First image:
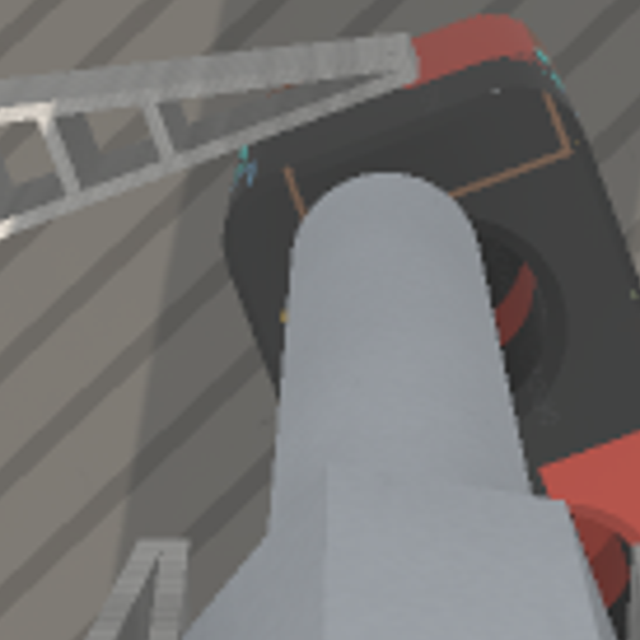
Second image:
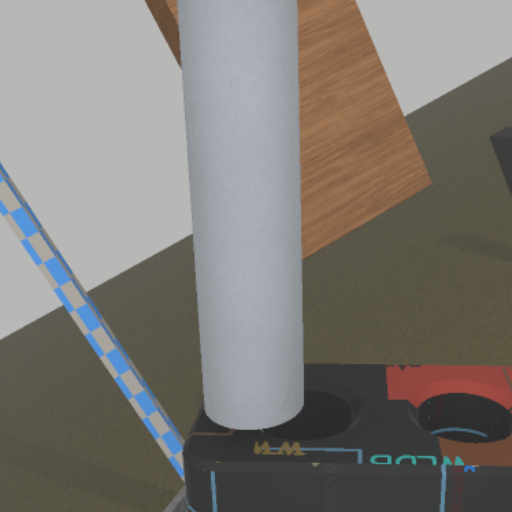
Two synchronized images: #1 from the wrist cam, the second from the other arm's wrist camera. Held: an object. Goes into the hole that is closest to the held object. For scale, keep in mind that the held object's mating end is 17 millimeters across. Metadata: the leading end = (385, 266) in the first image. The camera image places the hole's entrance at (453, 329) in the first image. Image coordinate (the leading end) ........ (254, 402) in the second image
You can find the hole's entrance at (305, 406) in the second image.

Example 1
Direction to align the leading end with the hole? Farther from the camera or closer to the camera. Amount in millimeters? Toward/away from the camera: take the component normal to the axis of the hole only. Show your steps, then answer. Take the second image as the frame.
The second image: leading end at (254, 402), hole at (305, 406)
The first image: leading end at (385, 266), hole at (453, 329)
Let g be the gap along the axis, d the offset away from the second image's camera, and s the offset to the right in the second image
s ≈ -8.7 mm
In the second image it looks 1.0 mm out along the axis: 0.86 g + 0.51 d + 0.02 s = 1.0
In the first image it looks -5.1 mm across the axis (right is positive): 0.94 d + 0.34 s = -5.1
Solving: g = 2.7 mm, d = -2.3 mm
Answer: Farther, 2.3 mm

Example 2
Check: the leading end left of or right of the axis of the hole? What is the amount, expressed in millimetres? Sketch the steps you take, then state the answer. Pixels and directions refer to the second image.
Leading end at (254, 402), hole at (305, 406)
Gap along the axis ≈ 2.7 mm
Pushed straight in, it lands at (255, 416)
Its miss has a component of 50.1 px left
Scale that way ≈ 5.73 px/mm
Offset = 50.1 / 5.73 = 8.7 mm
Answer: Left, 8.7 mm
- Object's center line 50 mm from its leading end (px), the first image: (399, 483)
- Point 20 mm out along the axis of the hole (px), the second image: (303, 301)
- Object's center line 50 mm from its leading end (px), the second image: (242, 105)
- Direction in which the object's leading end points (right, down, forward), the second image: [0.00, 0.96, 0.29]
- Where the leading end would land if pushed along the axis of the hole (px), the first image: (385, 257)

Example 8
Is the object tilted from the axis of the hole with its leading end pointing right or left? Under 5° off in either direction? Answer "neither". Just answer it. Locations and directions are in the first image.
neither
